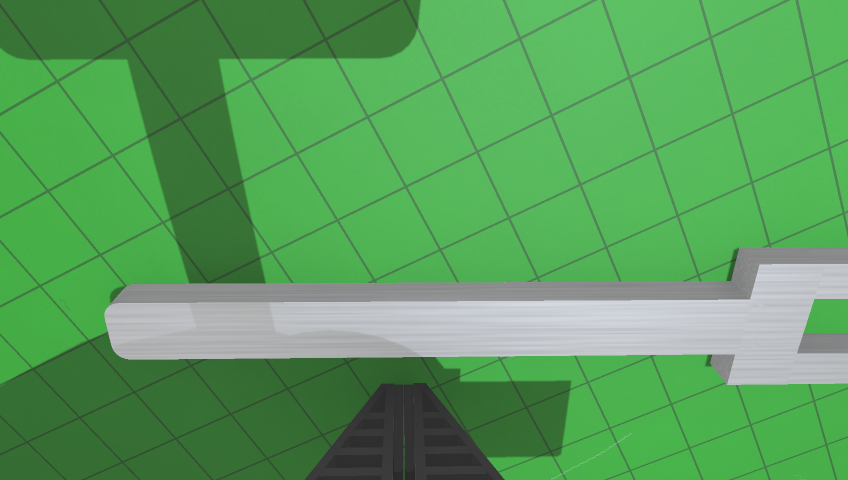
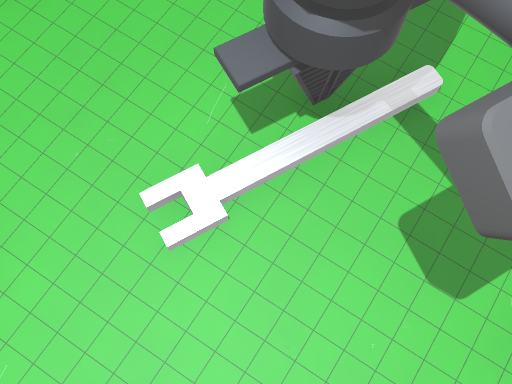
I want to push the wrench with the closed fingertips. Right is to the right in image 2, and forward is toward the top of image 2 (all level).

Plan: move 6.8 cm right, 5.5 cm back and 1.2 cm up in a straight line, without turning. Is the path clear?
No.
